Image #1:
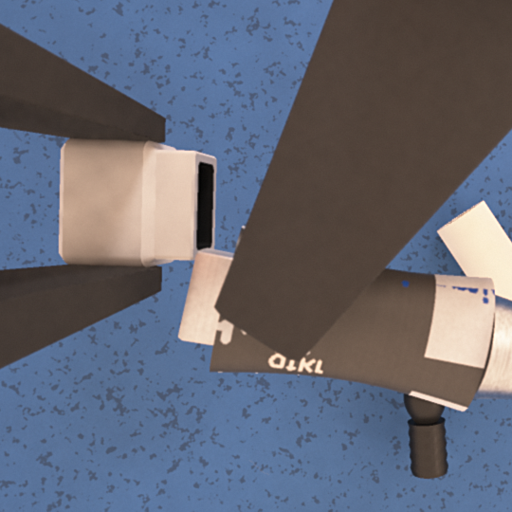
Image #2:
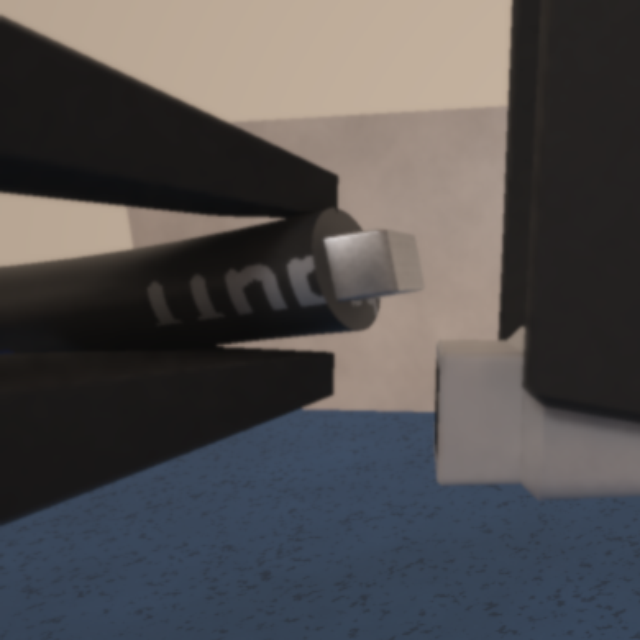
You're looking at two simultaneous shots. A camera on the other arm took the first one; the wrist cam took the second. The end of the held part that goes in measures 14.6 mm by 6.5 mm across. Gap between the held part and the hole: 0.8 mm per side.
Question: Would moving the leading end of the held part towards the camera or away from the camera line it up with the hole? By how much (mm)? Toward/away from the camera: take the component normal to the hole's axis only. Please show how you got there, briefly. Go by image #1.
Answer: Image #1: tip at (190, 292), hole at (205, 206)
Image #2: tip at (407, 260), hole at (436, 406)
Let g be the gap along the axis, d the offset away from image #1's camera, and s the offset downward in image #1
s ≈ 15.1 mm
In image #1 it looks -1.9 mm out along the axis: 0.94 g + 0.35 d - 0.03 s = -1.9
In image #2 it looks -15.4 mm across the axis (down is positive): 0.98 d - 0.19 s = -15.4
Solving: g = 3.2 mm, d = -12.8 mm
=> 12.8 mm away
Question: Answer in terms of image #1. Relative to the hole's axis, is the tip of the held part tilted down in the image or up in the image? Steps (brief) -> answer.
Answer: Tip at (190, 292)
50 mm back along its center line: (474, 343)
If it were straight, that would be at (495, 302)
The difference has a component of 49.1 px down in the image
At about 5.81 px/mm, that's 49.1 / 5.81 = 8.5 mm
Its tail end leans asin(8.5 / 50) = 10° that way, so its tip points up in the image
=> Up
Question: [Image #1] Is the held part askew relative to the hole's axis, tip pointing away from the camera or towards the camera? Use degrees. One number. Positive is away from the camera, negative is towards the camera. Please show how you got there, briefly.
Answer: If it were straight, the held part would be seen about 69° from end-on
It's seen about 82° from end-on
Its tail end leans 82 - 69 = 13° away from the camera, so its tip points towards the camera
=> -13
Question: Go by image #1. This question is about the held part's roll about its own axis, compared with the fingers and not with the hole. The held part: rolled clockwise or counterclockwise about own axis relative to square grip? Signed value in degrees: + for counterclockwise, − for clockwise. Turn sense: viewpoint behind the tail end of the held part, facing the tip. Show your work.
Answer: Across its tip, its midline runs from (181, 333) to (199, 250)
Square in the fingers, that would run from (181, 332) to (199, 251)
So it's rolled about 1° clockwise
=> -1
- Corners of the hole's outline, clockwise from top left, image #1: (198, 160), (214, 164), (212, 247), (195, 250)
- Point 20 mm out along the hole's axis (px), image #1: (311, 209)
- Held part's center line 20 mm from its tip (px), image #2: (205, 292)
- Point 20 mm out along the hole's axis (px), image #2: (191, 407)
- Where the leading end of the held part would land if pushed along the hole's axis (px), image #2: (437, 262)
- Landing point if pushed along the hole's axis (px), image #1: (172, 291)
